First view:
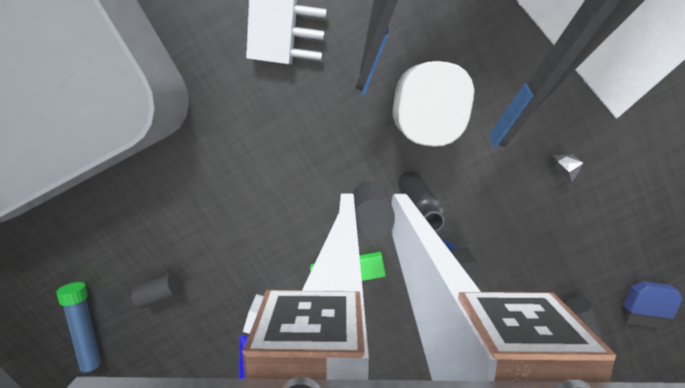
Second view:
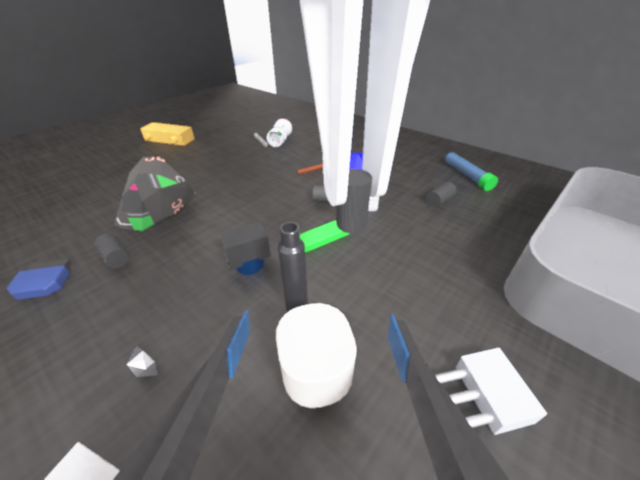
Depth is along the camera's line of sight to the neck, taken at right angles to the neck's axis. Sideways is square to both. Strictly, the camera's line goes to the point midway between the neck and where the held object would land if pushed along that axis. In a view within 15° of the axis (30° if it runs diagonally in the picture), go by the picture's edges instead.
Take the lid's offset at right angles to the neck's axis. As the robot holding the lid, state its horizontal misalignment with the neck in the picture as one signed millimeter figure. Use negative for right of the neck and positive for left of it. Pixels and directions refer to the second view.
-35 mm
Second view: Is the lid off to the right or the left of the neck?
It's off to the right.
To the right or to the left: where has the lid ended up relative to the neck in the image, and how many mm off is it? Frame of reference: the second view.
To the right, 35 mm
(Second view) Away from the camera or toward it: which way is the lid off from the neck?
toward
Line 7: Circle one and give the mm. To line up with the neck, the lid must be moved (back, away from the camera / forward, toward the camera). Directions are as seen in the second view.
Back, away from the camera, 2 mm
